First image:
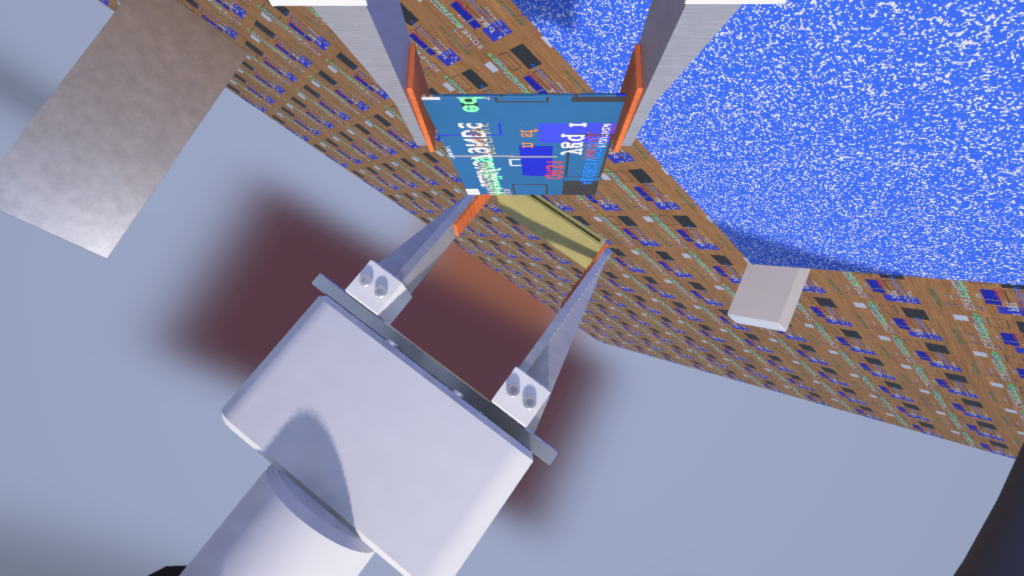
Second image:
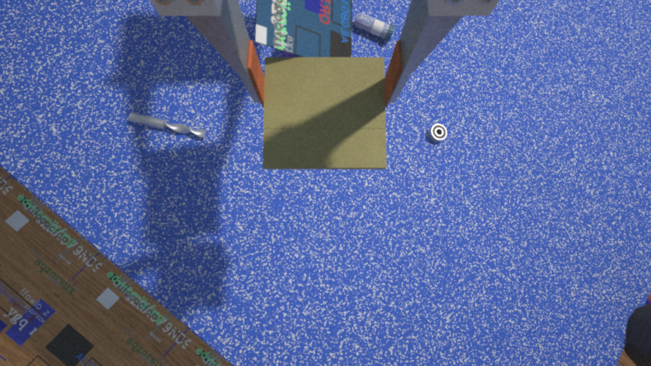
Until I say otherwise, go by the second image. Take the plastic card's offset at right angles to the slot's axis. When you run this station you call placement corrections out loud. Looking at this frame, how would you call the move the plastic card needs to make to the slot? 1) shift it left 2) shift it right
2

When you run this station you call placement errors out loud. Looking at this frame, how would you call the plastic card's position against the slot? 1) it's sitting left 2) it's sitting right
1

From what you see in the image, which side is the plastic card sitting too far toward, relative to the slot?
The left

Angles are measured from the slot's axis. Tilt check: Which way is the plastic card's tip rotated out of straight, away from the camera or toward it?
The tip is rotated 2° away from the camera.

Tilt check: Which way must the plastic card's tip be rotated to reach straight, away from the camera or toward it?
The tip must be rotated 2° toward the camera.

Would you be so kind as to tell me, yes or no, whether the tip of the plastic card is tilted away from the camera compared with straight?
Yes
